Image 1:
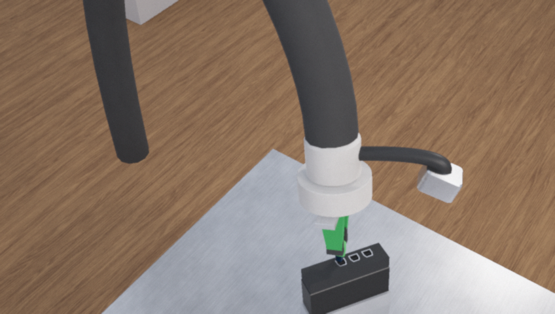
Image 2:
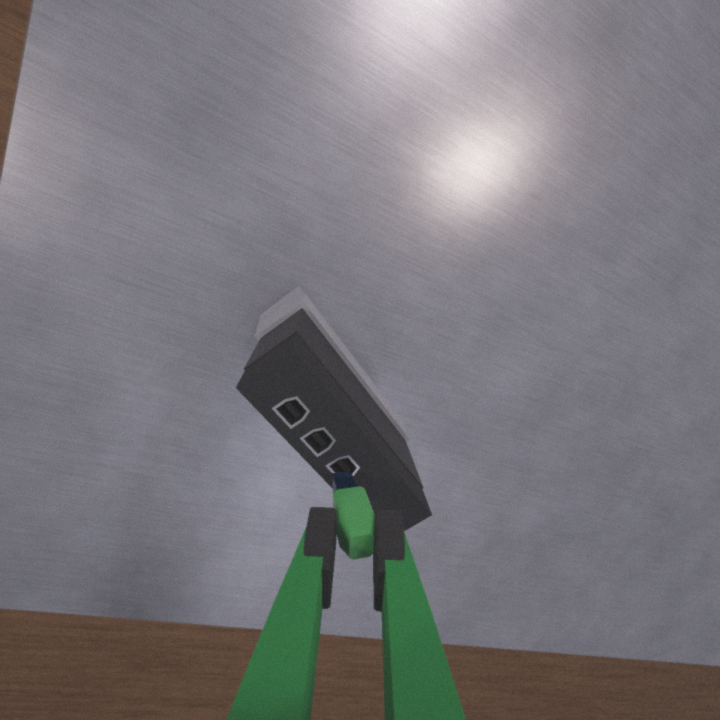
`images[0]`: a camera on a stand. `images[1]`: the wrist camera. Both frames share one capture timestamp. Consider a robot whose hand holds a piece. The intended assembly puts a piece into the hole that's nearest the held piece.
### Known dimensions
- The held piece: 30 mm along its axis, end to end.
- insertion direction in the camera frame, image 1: [0.07, 0.79, 0.61]
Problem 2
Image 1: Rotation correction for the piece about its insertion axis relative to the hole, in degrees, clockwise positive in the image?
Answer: -36
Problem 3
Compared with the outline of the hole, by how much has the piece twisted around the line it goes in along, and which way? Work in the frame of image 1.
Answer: Clockwise, 36°.
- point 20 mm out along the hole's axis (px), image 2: (347, 508)
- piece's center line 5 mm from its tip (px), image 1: (339, 256)
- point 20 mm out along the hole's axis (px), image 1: (341, 248)
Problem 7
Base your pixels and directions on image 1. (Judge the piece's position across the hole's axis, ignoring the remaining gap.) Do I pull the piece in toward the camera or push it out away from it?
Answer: Pull it in toward the camera, 1.4 mm.
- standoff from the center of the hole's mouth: 3.9 mm
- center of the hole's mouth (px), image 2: (344, 467)
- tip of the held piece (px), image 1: (339, 258)
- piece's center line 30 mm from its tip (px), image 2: (361, 545)
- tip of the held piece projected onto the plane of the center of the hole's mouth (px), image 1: (339, 261)
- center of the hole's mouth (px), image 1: (341, 262)
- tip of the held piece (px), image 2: (342, 480)
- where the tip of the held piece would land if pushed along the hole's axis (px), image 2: (341, 473)
